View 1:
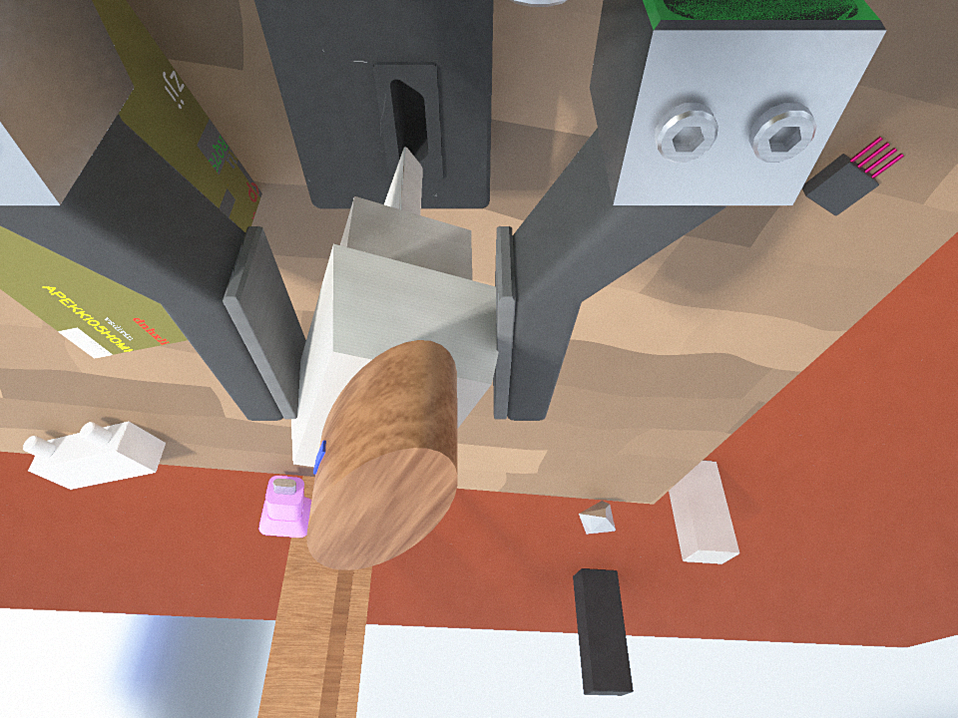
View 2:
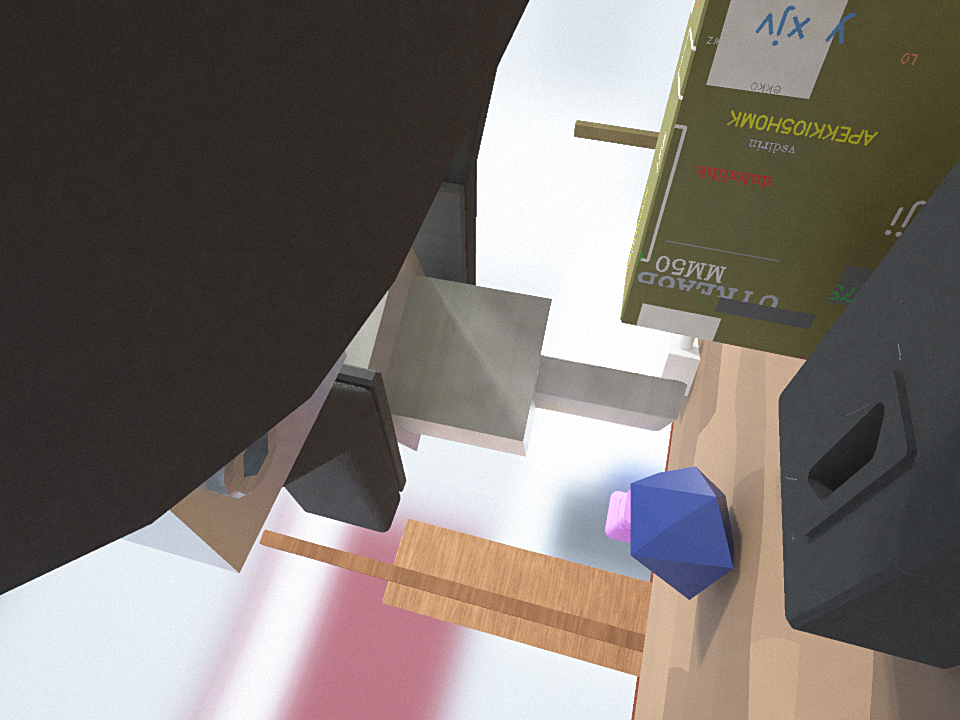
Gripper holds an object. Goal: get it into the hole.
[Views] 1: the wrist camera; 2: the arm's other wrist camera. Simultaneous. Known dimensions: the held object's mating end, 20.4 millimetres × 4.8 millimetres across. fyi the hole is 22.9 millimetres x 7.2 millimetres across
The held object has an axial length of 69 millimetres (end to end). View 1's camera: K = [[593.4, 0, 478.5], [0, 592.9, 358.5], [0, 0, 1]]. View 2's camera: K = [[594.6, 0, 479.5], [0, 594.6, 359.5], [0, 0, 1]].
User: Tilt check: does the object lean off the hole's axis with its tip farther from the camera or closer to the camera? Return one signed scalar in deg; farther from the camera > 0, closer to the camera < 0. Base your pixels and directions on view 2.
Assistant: +1
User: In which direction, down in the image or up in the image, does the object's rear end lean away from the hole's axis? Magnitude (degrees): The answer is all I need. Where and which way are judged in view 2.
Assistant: 1 degree down
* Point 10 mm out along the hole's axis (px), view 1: x=407, y=153
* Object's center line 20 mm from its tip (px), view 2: x=538, y=385
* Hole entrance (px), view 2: x=843, y=459
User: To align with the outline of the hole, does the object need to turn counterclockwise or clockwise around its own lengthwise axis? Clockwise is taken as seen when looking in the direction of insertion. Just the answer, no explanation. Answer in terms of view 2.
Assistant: Counterclockwise
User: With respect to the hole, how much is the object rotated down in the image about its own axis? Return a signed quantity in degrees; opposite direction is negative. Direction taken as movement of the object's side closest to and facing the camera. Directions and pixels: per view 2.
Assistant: +22
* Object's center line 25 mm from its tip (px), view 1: x=394, y=280
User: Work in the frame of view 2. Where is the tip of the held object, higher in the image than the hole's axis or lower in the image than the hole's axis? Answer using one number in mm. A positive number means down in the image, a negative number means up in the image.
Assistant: -1.4
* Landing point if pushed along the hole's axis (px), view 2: x=853, y=451
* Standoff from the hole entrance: 26.0 mm
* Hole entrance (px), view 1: x=410, y=127
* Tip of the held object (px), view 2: x=669, y=411
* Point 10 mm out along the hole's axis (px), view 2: x=772, y=443
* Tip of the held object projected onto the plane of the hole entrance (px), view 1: x=410, y=116
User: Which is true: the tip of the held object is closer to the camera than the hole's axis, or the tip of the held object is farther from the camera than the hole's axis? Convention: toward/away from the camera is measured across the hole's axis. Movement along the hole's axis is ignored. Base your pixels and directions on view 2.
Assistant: Closer
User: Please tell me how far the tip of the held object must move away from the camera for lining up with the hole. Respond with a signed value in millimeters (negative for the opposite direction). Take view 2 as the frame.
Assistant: +2.3
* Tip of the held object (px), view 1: x=401, y=189
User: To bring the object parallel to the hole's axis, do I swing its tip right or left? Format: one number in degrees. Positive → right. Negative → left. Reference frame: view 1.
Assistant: +1
